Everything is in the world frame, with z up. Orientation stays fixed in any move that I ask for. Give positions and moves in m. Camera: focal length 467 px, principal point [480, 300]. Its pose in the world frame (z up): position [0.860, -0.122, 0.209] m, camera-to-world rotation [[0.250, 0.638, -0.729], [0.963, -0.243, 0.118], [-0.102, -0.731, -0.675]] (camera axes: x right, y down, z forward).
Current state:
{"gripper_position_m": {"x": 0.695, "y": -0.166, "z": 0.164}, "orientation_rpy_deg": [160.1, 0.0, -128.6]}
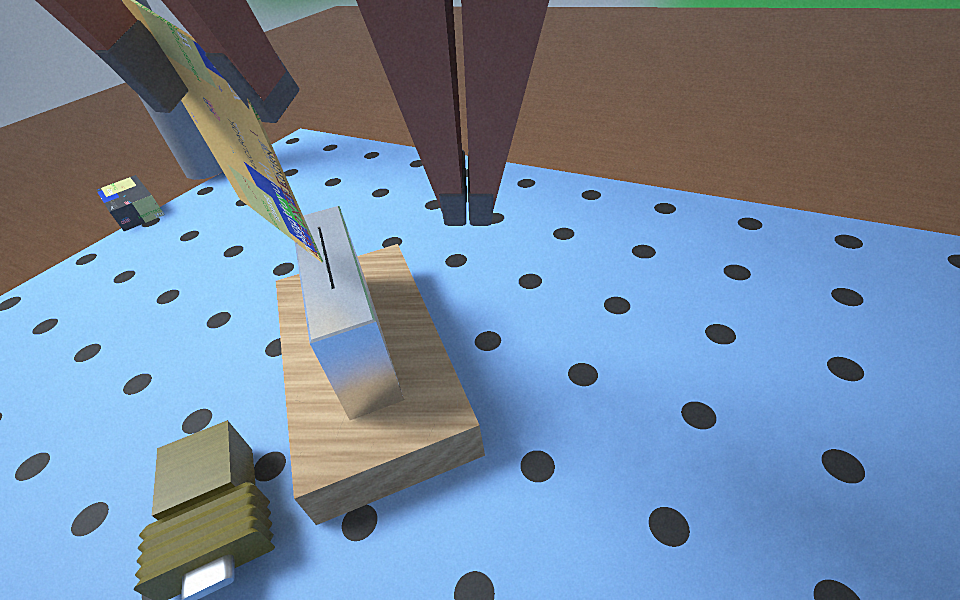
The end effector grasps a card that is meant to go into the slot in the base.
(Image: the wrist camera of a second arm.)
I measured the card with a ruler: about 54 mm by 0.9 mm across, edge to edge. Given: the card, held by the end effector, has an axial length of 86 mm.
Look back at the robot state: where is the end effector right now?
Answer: {"x": 0.695, "y": -0.166, "z": 0.164}
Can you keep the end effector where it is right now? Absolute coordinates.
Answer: {"x": 0.695, "y": -0.166, "z": 0.164}
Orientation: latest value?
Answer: [160.1, 0.0, -128.6]
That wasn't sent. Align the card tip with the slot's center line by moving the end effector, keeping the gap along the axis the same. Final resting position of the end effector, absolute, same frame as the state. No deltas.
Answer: {"x": 0.687, "y": -0.154, "z": 0.164}
